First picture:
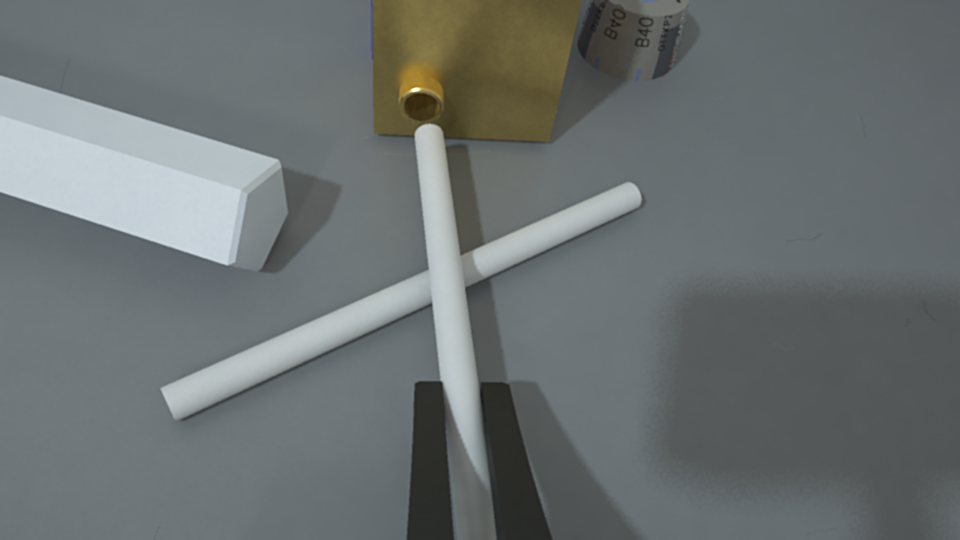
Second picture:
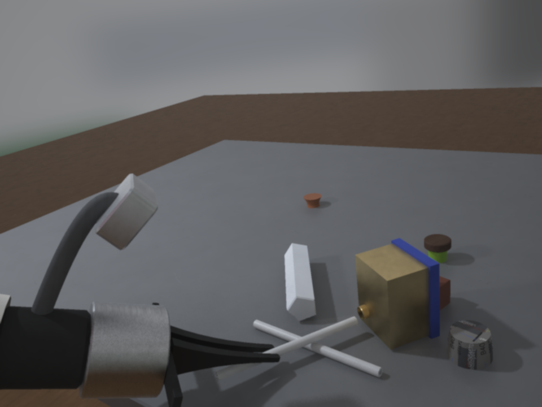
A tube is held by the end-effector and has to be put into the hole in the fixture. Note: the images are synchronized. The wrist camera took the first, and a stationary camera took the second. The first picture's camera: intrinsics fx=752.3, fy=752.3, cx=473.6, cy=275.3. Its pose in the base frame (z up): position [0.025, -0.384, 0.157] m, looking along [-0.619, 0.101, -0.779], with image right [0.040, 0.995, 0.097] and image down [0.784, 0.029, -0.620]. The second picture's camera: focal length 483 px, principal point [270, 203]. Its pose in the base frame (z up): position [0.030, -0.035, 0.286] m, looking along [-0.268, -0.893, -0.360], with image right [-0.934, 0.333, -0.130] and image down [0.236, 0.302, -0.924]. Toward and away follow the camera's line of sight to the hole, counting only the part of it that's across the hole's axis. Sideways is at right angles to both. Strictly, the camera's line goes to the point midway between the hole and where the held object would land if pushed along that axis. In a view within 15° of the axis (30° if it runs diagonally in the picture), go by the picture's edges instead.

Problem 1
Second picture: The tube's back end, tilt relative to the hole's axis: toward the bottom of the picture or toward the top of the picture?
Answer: down

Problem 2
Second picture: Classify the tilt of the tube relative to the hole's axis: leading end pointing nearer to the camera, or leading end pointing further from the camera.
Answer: further

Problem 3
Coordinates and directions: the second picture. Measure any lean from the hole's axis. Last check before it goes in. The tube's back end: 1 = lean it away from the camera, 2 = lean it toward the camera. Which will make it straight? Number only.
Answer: 1
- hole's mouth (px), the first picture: [421, 107]
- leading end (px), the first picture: [428, 135]
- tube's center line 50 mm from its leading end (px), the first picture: [445, 272]
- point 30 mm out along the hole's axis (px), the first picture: [421, 181]
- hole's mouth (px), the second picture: [360, 313]
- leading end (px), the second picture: [355, 320]
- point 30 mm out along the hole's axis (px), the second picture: [331, 322]
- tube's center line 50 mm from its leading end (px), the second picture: [308, 339]
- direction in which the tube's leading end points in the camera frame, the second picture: [0.90, -0.26, 0.34]
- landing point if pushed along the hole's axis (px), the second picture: [361, 318]
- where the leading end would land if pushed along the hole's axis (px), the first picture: [428, 119]

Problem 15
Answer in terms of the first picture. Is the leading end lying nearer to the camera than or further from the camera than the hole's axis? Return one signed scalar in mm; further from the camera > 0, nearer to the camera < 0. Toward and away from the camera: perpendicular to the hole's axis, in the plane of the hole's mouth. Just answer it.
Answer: 4.5

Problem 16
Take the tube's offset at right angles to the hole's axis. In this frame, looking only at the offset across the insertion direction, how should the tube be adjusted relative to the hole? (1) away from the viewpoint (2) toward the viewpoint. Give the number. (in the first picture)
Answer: 2

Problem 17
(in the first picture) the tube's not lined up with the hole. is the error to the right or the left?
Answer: to the right

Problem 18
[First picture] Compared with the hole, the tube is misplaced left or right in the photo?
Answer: Right
